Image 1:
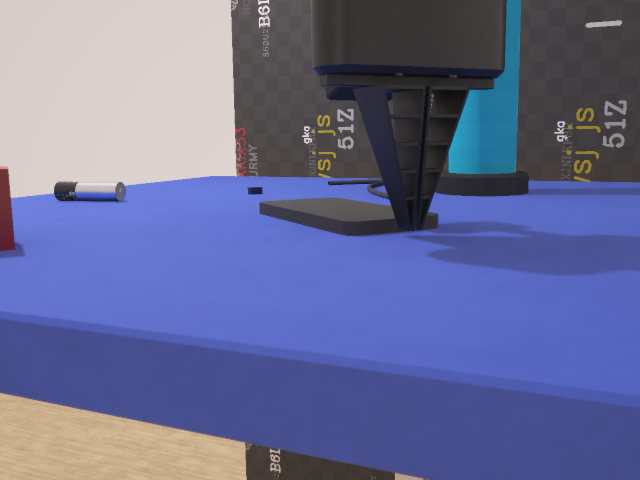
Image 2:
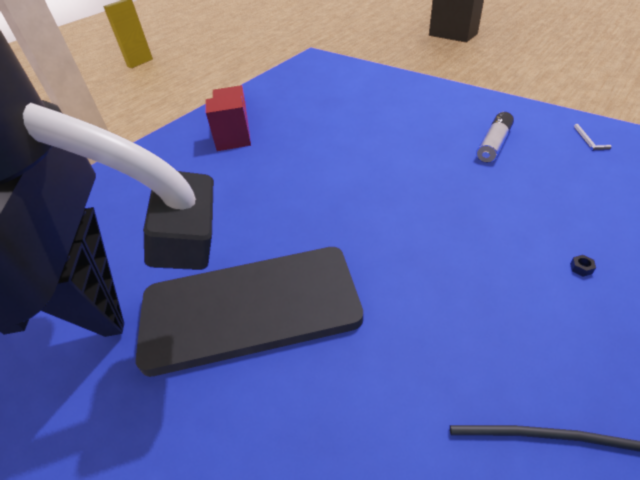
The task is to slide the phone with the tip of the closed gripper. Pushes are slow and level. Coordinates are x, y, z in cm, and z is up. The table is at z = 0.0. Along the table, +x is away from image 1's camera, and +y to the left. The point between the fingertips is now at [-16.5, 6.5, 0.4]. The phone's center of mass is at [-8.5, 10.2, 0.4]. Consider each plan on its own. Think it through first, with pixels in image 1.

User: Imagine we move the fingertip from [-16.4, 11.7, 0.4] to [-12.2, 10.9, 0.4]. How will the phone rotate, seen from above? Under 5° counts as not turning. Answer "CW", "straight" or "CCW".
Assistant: Center of mass: [340, 213]
Path: [318, 230] to [331, 220]
The line of the push goes through the center of mass.
The fingertip meets that side 52° from head-on, so it slides along it, and the force ends up right of the center of mass.
That turns it counterclockwise.
Answer: CCW

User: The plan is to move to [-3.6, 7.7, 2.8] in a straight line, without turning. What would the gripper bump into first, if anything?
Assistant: Path of the gripper's tip: [410, 229] to [371, 174]
Height above the table: 0.4 cm to 2.8 cm
After 1.3 cm, a finger hits the phone at [394, 218].
Answer: The phone

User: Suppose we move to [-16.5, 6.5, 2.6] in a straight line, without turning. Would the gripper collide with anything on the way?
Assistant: Path of the gripper's tip: [410, 229] to [410, 191]
Height above the table: 0.4 cm to 2.6 cm
Nothing is in the way.
Answer: No
